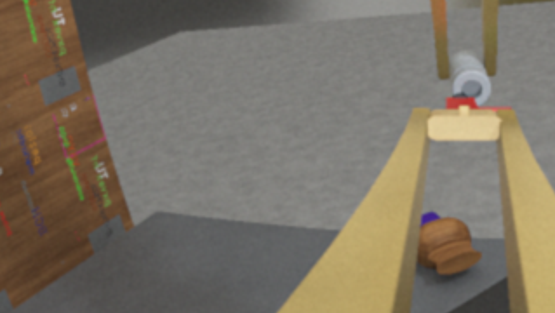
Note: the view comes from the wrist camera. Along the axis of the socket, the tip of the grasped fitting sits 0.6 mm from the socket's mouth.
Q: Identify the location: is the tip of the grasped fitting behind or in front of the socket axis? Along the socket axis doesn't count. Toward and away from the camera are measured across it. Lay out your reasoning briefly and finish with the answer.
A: Leading end at [459, 101], socket at [471, 90]
Gap along the axis ≈ 0.6 mm
Pushed straight in, it lands at [459, 101]
Its miss has a component of 7.9 px away from the viewer
Scale that way ≈ 3.57 px/mm
Offset = 7.9 / 3.57 = 2.2 mm
Answer: Behind

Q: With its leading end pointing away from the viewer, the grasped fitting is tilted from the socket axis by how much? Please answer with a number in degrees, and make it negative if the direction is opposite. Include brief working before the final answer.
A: If it were straight, the grasped fitting would be seen about 18° from end-on
It's seen about 5° from end-on
Its tail end leans 18 - 5 = 13° toward the viewer, so its leading end points away from the viewer
Answer: 13

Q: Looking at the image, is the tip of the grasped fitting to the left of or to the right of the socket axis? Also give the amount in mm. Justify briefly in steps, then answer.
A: Leading end at [459, 101], socket at [471, 90]
Gap along the axis ≈ 0.6 mm
Pushed straight in, it lands at [459, 101]
Its miss has a component of 14.4 px to the left
Scale that way ≈ 3.76 px/mm
Offset = 14.4 / 3.76 = 3.8 mm
Answer: 3.8 mm left
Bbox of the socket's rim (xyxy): [461, 80, 482, 100]
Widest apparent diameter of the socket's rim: 21 px
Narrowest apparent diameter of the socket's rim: 20 px
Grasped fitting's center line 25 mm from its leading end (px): [461, 110]
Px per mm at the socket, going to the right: 3.8
